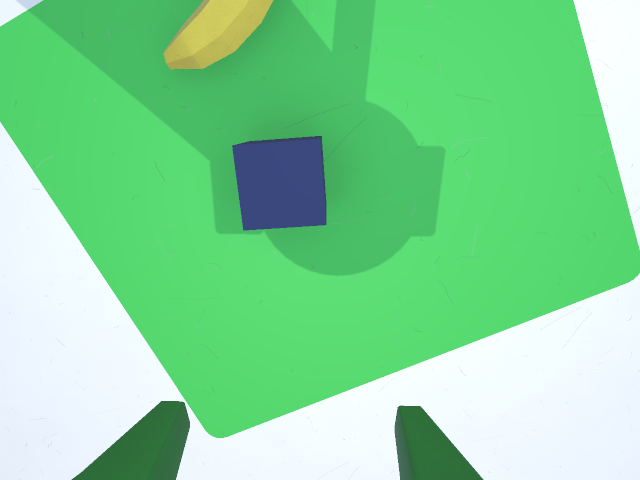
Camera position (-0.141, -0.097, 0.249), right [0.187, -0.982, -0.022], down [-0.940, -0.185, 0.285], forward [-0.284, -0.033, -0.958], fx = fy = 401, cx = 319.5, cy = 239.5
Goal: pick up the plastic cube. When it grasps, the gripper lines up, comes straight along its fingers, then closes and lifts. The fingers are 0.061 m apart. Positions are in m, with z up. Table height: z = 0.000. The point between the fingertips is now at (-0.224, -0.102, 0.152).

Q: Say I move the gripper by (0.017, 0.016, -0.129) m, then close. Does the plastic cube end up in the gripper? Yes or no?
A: No

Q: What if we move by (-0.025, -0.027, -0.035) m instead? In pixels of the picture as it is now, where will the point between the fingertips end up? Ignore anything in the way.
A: (356, 415)

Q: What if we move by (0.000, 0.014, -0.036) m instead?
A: (262, 341)

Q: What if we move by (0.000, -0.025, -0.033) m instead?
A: (364, 363)

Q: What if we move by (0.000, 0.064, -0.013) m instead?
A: (95, 351)

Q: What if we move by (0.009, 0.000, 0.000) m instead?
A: (296, 388)

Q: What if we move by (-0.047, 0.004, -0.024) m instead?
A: (265, 469)

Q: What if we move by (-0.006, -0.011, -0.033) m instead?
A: (325, 371)
